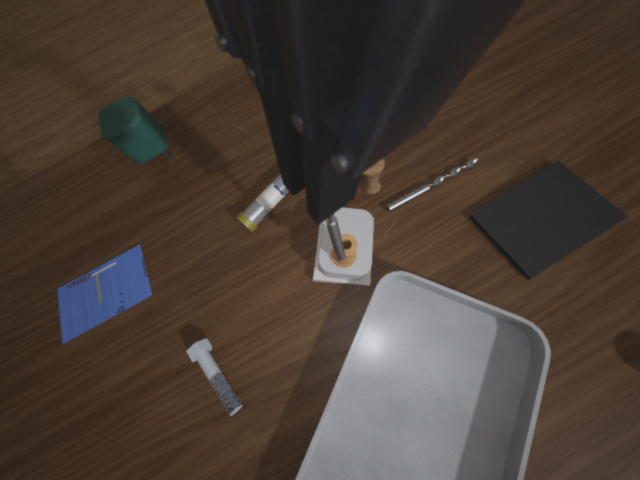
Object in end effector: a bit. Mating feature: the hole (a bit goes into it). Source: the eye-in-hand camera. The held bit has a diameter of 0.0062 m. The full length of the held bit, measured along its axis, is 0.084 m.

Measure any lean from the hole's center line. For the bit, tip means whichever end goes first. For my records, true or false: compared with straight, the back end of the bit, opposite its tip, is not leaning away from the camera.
False
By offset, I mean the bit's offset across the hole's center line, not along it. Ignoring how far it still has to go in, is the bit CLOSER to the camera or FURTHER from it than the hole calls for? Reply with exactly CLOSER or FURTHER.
CLOSER
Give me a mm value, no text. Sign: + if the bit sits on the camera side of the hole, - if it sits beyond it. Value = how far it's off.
9.2
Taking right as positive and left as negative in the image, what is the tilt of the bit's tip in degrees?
15°
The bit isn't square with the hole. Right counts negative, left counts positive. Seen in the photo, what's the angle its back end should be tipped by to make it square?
-15°
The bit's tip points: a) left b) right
b
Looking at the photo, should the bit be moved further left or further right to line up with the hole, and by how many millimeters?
Further right, 1.3 mm
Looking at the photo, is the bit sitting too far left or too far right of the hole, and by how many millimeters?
Too far left, 1.3 mm
